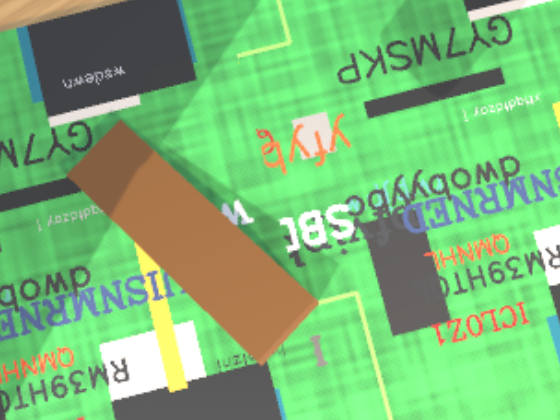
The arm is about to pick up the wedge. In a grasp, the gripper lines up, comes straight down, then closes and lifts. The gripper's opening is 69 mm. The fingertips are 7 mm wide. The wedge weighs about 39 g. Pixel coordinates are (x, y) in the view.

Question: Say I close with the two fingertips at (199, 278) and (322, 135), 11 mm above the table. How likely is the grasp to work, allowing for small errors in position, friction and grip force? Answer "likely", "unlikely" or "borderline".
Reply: unlikely
